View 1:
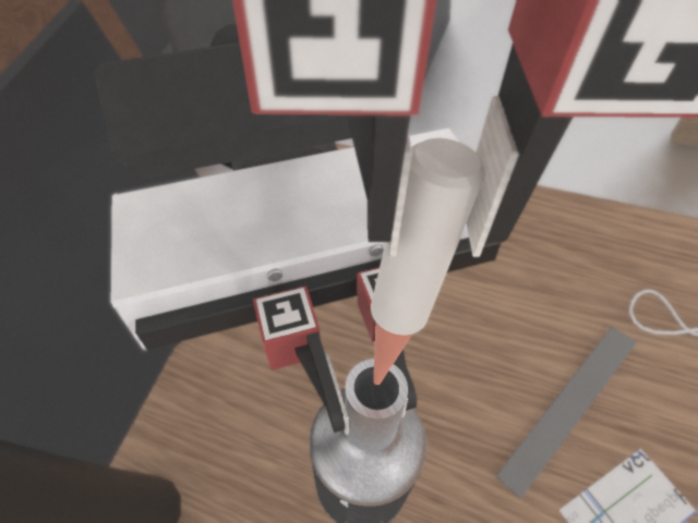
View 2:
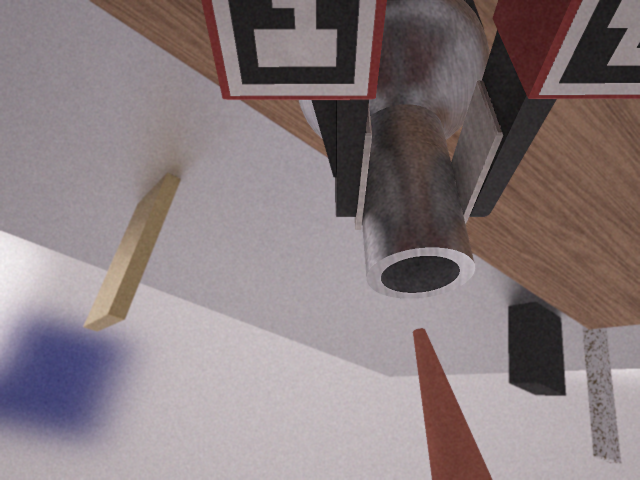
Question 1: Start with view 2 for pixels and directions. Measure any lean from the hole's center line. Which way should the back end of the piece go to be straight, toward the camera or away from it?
Away from the camera, by 1.9°.
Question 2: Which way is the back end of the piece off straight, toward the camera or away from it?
Toward the camera, by 1.9°.
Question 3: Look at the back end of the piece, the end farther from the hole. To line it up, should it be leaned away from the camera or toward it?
Away
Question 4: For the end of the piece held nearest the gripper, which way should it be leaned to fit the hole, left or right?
left
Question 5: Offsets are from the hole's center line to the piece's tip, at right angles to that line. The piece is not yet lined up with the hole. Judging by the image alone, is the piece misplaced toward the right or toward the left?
Toward the left
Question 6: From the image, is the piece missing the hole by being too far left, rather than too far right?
Yes
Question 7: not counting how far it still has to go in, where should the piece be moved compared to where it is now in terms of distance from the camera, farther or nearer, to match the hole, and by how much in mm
nearer, 1 mm
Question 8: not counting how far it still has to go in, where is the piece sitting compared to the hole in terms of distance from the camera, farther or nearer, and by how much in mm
farther, 1 mm
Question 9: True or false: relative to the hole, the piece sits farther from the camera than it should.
True
